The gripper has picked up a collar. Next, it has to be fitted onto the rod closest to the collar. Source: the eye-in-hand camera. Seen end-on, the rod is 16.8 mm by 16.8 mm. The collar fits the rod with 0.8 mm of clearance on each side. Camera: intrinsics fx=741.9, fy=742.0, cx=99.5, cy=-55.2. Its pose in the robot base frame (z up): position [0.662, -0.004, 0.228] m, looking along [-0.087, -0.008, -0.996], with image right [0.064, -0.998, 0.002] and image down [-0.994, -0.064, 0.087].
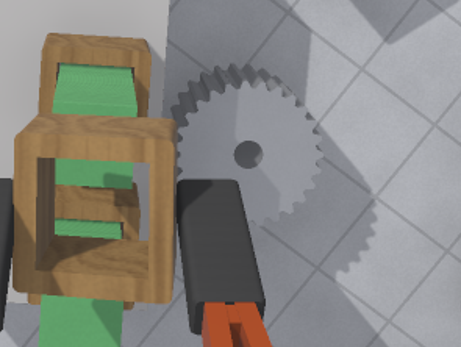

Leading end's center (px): (104, 187)
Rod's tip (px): (92, 145)
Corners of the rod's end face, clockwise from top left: (53, 102), (137, 107), (131, 189), (48, 183)
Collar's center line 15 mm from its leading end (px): (92, 216)
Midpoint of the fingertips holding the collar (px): (96, 194)
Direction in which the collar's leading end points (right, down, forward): [0.14, 0.01, 0.99]
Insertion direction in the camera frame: [0.00, -0.09, 1.00]
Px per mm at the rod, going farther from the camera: 4.9
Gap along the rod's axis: 13.4 mm
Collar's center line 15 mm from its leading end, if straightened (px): (105, 225)
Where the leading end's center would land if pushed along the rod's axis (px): (104, 159)

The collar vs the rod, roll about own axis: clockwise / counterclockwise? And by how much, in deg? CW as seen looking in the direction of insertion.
Counterclockwise, 3°

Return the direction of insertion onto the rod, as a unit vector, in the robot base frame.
[0.00, 0.00, -1.00]

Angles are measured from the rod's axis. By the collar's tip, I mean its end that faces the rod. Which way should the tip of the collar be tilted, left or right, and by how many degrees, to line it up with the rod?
Left, 8 degrees

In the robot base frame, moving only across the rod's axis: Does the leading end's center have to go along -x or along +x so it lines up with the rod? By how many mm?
+x, 2.7 mm

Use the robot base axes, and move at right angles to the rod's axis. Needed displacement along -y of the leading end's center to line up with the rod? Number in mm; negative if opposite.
-2.5

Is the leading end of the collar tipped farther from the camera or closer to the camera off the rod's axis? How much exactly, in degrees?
Farther, 5°

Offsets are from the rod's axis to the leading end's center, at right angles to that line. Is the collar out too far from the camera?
Yes

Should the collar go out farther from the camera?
No

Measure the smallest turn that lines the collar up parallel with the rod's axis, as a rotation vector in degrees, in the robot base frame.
[9, -5, 0]
